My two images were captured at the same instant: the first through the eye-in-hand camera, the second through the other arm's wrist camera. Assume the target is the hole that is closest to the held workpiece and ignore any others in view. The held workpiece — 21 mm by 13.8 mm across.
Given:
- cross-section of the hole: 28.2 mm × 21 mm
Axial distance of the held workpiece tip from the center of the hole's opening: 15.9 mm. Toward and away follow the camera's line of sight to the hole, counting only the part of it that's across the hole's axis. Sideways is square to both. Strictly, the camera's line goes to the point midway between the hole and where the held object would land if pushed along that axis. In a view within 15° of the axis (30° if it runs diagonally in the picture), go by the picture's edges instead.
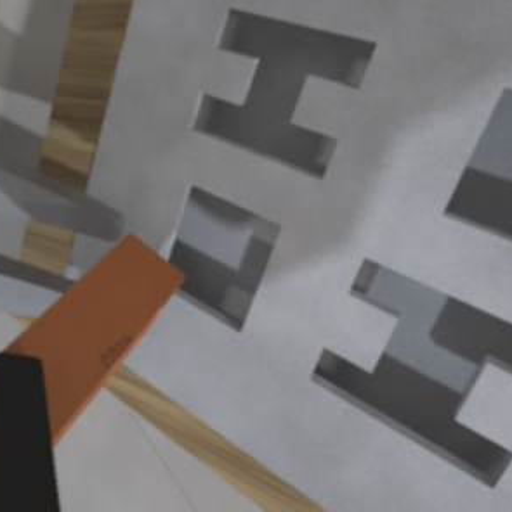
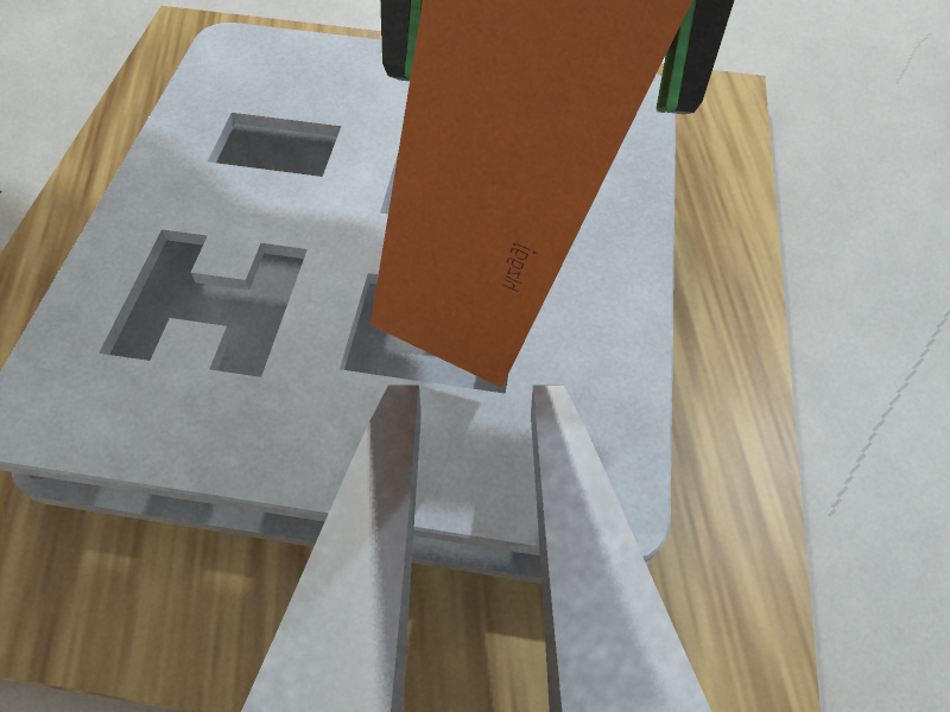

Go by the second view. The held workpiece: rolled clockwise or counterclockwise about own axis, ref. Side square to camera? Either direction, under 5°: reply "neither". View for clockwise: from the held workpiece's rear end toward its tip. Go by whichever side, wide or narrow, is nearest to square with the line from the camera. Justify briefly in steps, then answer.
Across its tip, its midline runs from (396, 297) to (511, 352)
Square to the camera, that would run from (392, 304) to (514, 345)
So it's rolled about 9° clockwise
So: Clockwise

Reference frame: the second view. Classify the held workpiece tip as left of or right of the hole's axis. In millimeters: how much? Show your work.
Tip at (453, 325), hole at (433, 330)
Gap along the axis ≈ 15.9 mm
Pushed straight in, it lands at (453, 379)
Its miss has a component of 19.3 px right
Scale that way ≈ 5.86 px/mm
Offset = 19.3 / 5.86 = 3.3 mm
So: Right, 3.3 mm

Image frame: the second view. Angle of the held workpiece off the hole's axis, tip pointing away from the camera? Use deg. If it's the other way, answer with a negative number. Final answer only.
1

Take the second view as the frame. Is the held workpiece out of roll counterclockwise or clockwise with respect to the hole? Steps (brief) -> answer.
Across its tip, its midline runs from (396, 297) to (511, 352)
Matched to the hole, that would run from (390, 309) to (515, 340)
So it's rolled about 14° clockwise
So: Clockwise

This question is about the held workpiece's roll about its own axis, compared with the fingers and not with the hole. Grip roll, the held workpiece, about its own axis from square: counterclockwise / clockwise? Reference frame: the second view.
Clockwise

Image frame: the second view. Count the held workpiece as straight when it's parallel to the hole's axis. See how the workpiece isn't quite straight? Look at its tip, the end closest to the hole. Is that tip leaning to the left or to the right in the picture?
Left

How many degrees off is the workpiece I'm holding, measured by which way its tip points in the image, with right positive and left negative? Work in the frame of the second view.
-10°

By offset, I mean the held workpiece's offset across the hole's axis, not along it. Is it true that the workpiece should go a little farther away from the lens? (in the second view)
Yes

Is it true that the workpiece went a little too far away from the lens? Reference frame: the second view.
No
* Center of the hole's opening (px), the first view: (214, 257)
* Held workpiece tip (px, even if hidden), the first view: (140, 281)
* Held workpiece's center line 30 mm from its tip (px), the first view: (58, 370)
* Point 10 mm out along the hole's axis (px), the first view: (197, 273)
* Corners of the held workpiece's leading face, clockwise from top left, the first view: (134, 235), (182, 273), (146, 325), (104, 287)
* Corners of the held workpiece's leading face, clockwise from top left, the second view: (413, 270), (525, 323), (496, 383), (377, 326)
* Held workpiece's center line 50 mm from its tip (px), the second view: (550, 34)
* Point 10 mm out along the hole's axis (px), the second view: (431, 295)
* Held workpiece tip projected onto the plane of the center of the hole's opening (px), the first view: (171, 255)

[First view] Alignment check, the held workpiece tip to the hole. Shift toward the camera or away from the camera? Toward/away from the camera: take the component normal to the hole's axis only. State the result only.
Toward

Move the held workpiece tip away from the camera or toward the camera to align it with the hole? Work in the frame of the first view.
Toward

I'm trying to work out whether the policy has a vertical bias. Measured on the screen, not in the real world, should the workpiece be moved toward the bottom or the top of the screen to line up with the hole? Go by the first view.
Bottom
